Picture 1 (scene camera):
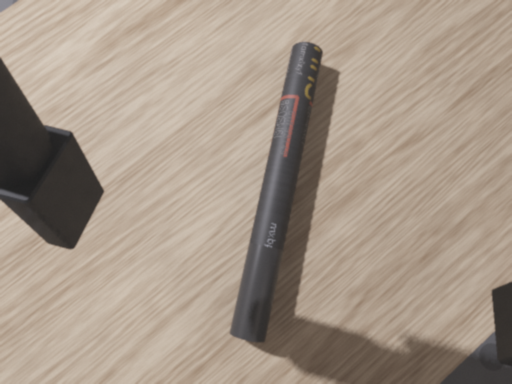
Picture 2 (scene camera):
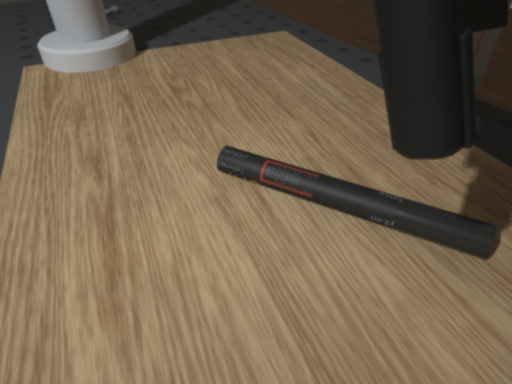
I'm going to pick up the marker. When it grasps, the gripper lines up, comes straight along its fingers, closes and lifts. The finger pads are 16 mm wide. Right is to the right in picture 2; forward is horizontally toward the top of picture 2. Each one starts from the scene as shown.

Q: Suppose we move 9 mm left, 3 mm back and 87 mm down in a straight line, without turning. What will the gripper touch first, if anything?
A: The table

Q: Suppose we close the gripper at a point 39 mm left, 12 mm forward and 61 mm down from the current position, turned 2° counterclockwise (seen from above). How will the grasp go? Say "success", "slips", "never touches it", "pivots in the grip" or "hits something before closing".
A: slips
